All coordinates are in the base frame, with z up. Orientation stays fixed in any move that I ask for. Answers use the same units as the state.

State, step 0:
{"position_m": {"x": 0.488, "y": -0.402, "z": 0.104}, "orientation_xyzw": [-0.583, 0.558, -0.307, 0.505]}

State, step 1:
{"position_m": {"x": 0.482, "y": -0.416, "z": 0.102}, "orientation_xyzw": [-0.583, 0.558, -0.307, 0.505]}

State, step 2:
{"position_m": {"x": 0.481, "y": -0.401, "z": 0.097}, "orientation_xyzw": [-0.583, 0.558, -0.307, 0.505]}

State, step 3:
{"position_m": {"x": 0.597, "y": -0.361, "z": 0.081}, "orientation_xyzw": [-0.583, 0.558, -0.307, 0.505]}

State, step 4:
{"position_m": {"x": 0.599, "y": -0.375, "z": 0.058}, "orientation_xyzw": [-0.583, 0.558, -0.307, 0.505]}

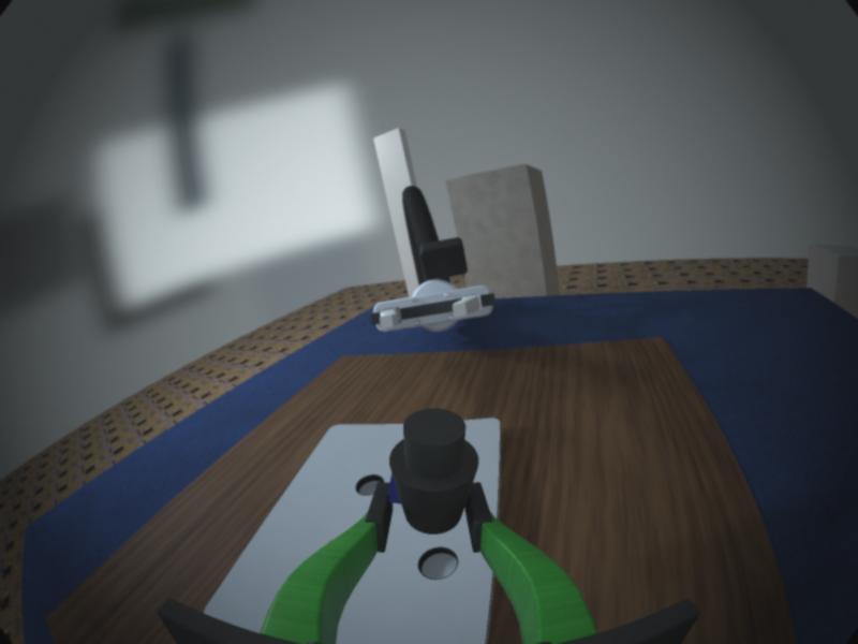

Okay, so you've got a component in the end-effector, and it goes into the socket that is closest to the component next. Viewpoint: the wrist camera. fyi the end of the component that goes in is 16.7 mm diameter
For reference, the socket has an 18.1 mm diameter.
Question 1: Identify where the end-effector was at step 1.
{"x": 0.482, "y": -0.416, "z": 0.102}

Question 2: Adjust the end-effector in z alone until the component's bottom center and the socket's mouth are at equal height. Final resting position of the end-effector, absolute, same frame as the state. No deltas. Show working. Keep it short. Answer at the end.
Now at {"x": 0.599, "y": -0.375, "z": 0.058}
Move by {"x": 0.000, "y": 0.000, "z": -0.034}
x: 0.599 + 0.000 = 0.599
y: -0.375 + 0.000 = -0.375
z: 0.058 - 0.034 = 0.024
Answer: {"x": 0.599, "y": -0.375, "z": 0.024}
